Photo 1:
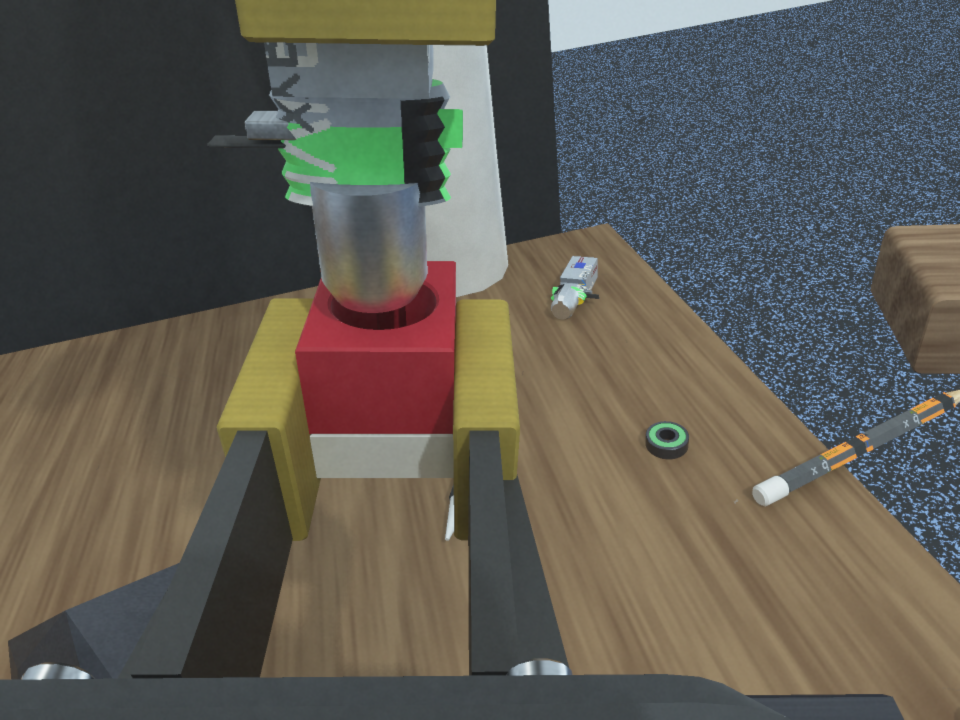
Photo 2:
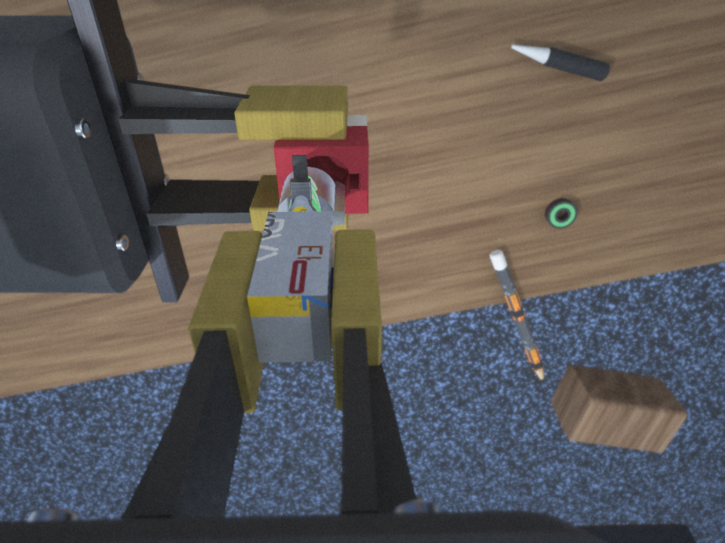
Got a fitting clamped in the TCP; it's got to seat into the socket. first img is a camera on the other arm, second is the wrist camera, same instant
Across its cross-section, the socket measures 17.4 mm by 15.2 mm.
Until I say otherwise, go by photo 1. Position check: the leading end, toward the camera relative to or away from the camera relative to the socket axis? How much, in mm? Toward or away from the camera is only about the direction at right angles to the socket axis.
3.2 mm toward
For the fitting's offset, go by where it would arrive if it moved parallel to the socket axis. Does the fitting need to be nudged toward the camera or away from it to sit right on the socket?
Away from it
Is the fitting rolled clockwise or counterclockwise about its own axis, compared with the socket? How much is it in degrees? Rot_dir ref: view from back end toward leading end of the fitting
0.0°
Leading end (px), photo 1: [376, 291]
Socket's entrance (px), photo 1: [383, 299]
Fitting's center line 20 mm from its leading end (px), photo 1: [364, 146]
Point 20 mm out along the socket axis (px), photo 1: [373, 163]
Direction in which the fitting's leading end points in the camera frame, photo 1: [-0.02, 0.81, 0.58]
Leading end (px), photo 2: [310, 186]
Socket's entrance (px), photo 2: [323, 182]
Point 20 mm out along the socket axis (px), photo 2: [319, 220]
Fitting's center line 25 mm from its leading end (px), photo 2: [303, 237]
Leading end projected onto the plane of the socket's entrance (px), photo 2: [311, 181]
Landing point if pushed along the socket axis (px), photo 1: [378, 311]
